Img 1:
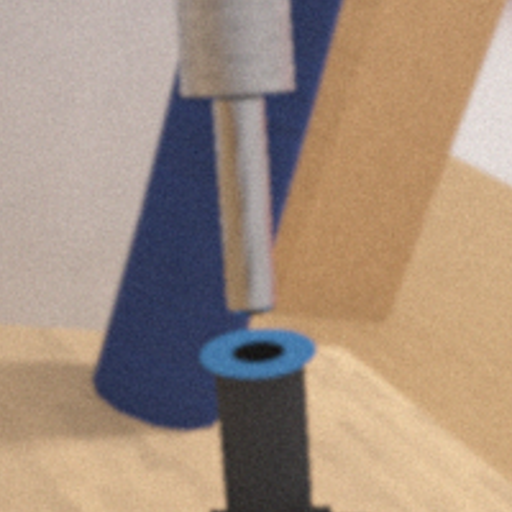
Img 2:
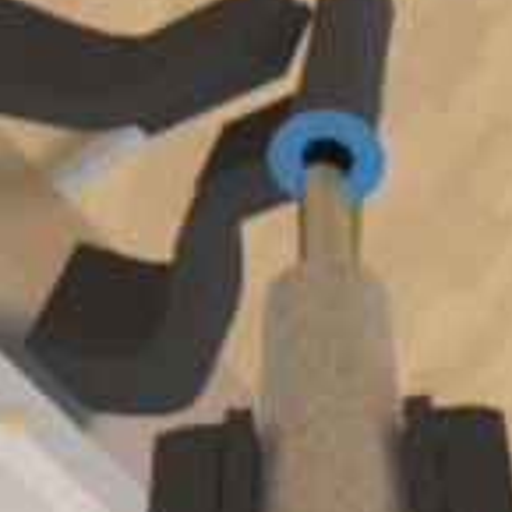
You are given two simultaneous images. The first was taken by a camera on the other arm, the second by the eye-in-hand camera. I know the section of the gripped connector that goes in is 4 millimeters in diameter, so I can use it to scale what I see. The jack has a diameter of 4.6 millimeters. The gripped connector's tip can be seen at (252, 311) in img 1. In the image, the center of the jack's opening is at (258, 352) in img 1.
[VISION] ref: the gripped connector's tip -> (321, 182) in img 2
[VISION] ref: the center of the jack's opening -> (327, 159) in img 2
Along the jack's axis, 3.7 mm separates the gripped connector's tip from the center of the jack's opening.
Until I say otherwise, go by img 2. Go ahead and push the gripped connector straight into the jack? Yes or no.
No. Swing the gripped connector's back end 6 degrees left and 7 degrees farther from the camera, pivoting on its tip. Then slide it straight in.
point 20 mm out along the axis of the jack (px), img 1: (242, 117)
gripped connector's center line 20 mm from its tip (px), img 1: (236, 67)
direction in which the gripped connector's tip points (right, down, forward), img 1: [0.06, 0.99, 0.14]
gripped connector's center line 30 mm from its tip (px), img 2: (330, 420)
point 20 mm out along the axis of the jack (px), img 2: (297, 318)
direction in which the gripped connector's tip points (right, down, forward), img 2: [-0.04, -0.38, 0.92]
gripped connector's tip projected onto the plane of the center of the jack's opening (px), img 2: (326, 156)
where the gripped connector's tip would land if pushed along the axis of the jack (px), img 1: (255, 352)
